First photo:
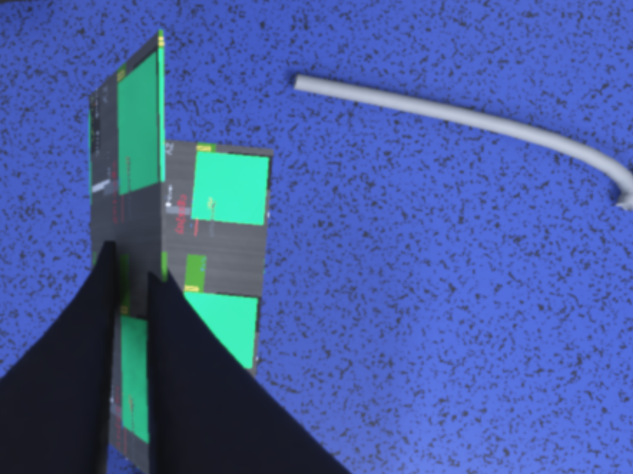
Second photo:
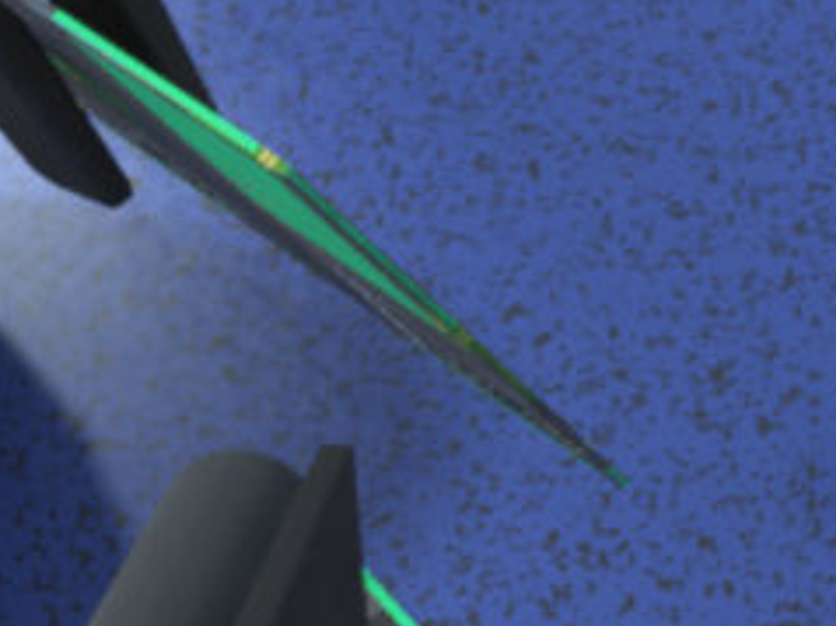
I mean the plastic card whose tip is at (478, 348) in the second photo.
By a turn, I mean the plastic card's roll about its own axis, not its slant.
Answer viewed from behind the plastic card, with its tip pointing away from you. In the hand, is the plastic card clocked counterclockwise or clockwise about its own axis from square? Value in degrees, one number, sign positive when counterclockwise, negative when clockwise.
-17
